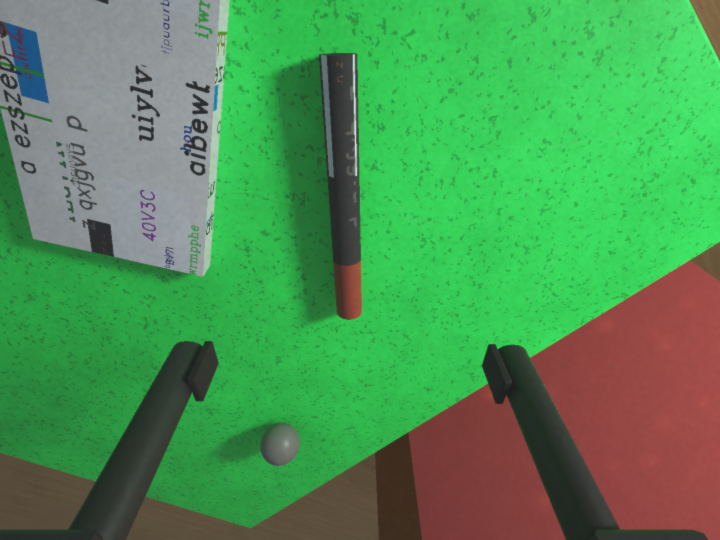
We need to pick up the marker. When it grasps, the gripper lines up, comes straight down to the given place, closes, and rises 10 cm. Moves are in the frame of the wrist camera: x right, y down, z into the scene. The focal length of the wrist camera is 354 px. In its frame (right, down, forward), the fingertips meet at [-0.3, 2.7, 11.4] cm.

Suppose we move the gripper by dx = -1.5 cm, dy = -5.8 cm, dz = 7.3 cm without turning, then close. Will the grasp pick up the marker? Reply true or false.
true

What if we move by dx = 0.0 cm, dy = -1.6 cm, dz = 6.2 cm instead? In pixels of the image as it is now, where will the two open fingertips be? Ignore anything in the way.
[267, 290] and [440, 292]

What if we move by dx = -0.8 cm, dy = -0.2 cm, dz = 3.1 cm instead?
[226, 329] and [438, 331]

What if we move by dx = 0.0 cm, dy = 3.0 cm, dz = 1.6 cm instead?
[234, 425] and [468, 426]

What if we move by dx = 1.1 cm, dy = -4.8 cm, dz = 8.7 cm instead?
[299, 230] and [450, 233]

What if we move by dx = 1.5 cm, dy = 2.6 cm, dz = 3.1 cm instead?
[284, 397] and [494, 399]

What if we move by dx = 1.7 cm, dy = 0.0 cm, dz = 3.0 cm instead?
[289, 334] and [500, 336]

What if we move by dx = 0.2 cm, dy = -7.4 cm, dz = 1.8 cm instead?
[240, 140] and [471, 145]
